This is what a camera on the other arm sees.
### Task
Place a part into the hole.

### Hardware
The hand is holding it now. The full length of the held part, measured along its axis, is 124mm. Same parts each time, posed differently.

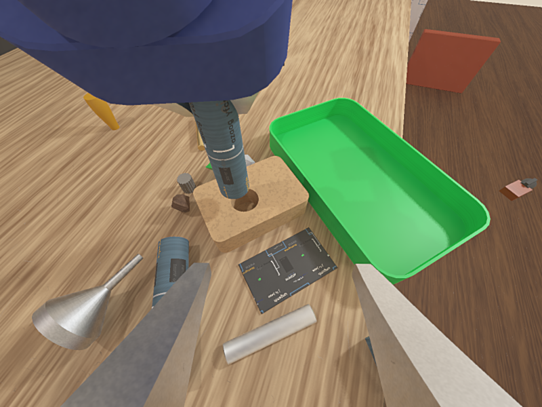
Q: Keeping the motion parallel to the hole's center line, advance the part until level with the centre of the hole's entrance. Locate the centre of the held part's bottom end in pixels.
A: (237,199)
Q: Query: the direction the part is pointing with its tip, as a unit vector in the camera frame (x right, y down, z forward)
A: [0.01, 0.54, 0.84]

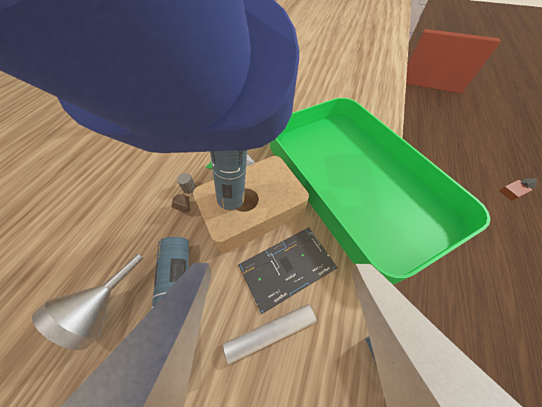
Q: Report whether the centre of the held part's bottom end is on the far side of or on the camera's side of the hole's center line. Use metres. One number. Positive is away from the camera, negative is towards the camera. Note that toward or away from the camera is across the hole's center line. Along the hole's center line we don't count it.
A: 0.0048
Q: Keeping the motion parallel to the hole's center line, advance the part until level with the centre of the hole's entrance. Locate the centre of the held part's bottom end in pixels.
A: (230,199)
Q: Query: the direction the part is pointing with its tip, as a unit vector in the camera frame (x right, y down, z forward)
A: [-0.14, 0.52, 0.84]

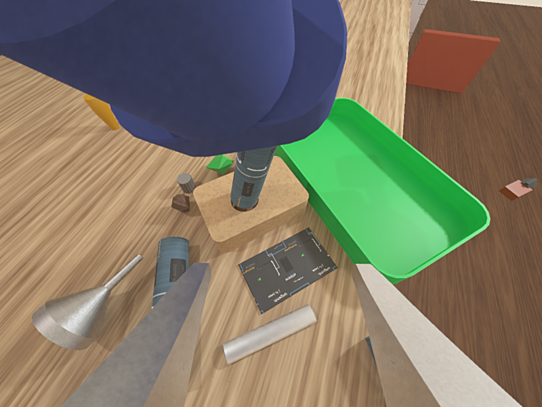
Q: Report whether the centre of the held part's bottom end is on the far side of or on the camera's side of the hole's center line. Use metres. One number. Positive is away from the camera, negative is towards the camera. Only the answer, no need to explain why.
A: 0.0002
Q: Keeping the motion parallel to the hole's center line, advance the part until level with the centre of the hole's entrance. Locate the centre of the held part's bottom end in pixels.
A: (245,199)
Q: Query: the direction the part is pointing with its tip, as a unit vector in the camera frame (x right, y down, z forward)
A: [-0.24, 0.51, 0.82]

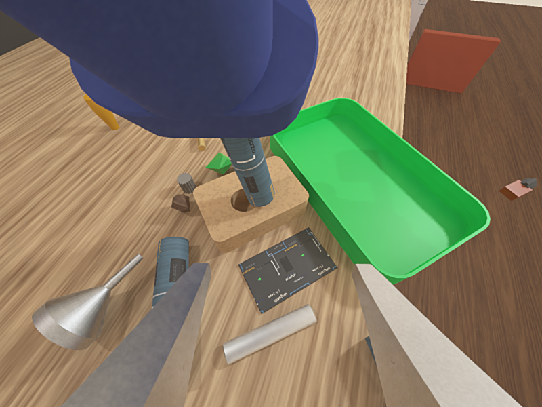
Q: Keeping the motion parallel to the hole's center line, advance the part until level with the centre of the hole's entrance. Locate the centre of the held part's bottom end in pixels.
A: (261,199)
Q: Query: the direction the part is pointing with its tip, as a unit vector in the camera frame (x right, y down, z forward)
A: [0.19, 0.58, 0.79]

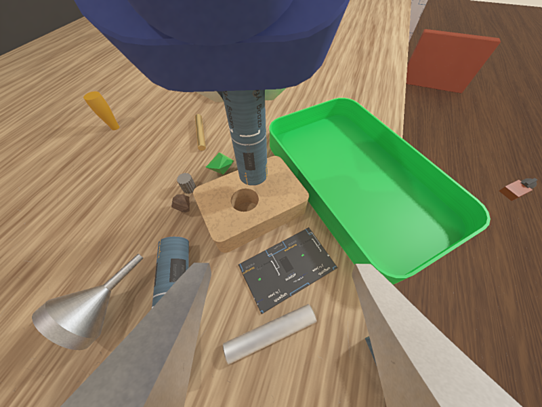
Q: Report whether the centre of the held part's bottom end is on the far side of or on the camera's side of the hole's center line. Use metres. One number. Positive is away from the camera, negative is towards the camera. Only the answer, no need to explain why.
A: 0.0137
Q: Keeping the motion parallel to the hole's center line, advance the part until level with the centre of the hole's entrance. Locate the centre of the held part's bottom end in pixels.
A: (255,188)
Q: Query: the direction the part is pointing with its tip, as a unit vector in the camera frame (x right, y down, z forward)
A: [0.01, 0.54, 0.84]

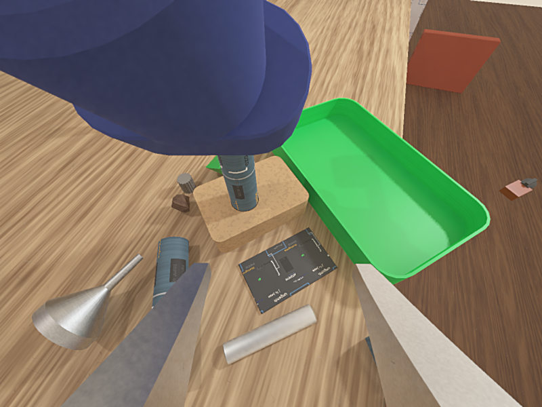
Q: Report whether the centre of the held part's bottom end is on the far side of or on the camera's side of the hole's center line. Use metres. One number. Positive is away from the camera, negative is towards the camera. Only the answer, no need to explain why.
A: 0.0000
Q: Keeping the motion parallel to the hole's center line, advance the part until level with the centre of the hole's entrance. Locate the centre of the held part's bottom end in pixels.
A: (244,199)
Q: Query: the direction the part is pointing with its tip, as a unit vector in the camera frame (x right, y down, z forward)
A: [0.01, 0.54, 0.84]

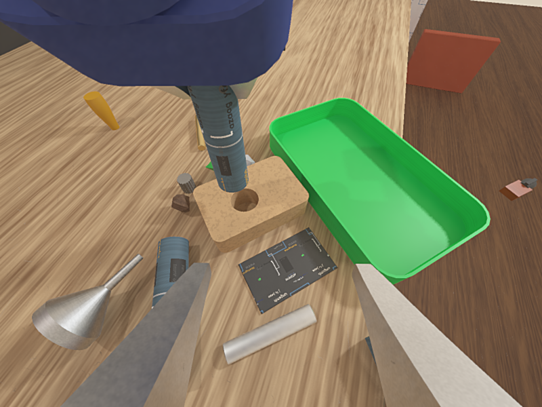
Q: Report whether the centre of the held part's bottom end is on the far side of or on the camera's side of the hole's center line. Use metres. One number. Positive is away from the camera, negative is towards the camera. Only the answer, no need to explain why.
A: 0.0021
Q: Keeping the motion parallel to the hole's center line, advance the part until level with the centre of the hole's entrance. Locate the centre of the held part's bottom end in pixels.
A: (238,199)
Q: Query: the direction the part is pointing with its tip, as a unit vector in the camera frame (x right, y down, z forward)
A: [0.00, 0.57, 0.82]

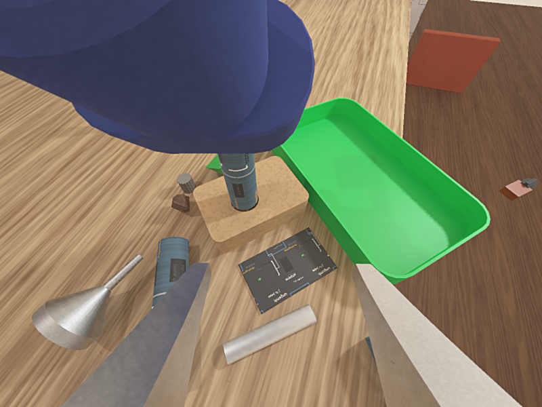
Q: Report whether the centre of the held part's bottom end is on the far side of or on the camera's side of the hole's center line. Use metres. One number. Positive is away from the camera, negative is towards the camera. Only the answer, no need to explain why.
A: 0.0004
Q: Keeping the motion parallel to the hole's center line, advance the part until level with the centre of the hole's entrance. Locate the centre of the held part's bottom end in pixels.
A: (244,199)
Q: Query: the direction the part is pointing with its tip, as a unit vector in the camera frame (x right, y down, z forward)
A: [0.00, 0.54, 0.84]
